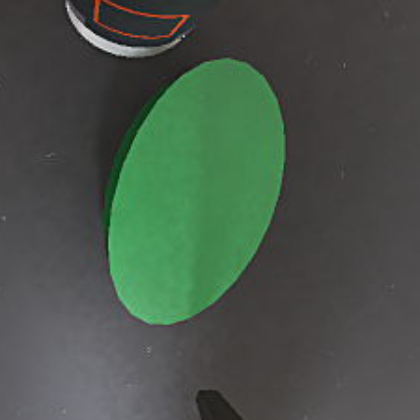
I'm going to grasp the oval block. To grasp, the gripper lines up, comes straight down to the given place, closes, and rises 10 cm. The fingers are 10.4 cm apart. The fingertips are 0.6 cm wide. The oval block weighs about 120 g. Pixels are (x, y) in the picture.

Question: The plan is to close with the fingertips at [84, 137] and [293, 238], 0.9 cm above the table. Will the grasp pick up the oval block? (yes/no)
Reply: yes
